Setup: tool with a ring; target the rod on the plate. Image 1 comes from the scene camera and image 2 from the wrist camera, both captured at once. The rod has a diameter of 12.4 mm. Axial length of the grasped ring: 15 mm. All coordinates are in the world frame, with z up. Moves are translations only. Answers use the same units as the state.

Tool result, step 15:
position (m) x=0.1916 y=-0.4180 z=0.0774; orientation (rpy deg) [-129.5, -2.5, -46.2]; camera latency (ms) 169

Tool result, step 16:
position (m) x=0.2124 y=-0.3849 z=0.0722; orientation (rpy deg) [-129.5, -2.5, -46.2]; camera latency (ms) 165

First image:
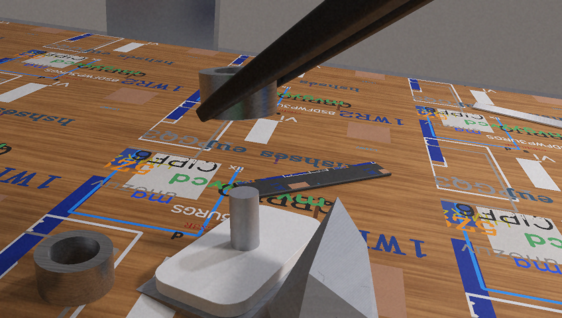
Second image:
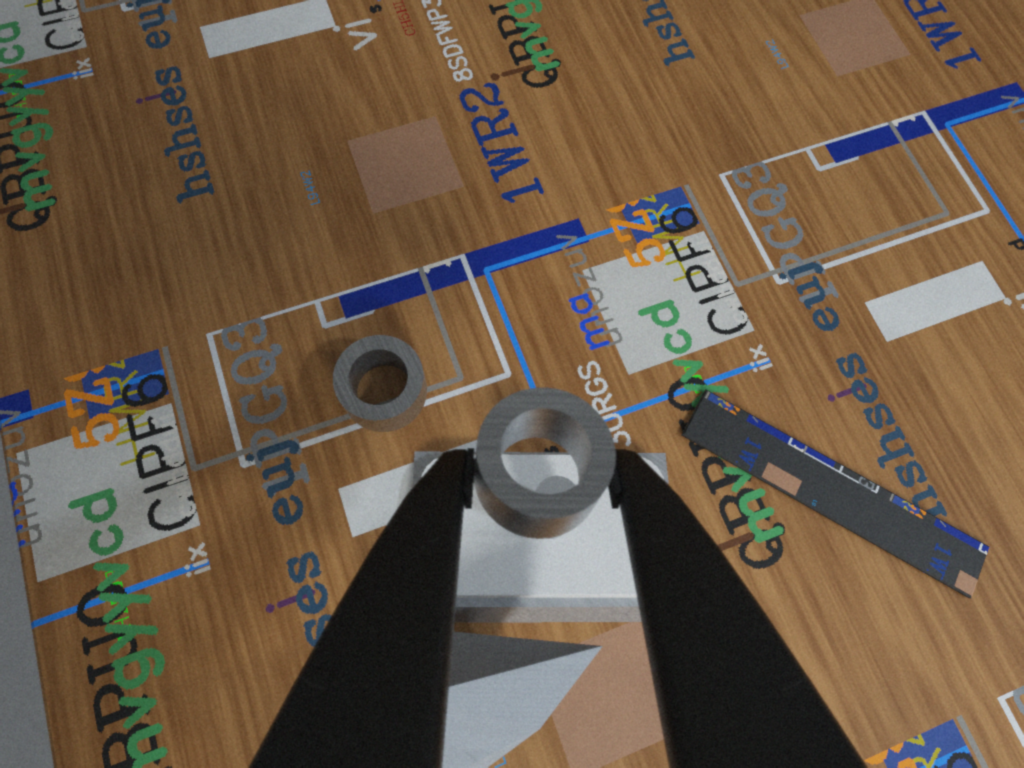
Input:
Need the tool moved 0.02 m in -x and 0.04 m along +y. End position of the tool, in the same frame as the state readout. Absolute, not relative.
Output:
x=0.1924 y=-0.3449 z=0.0722

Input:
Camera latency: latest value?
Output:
165 ms

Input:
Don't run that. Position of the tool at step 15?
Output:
x=0.1916 y=-0.4180 z=0.0774
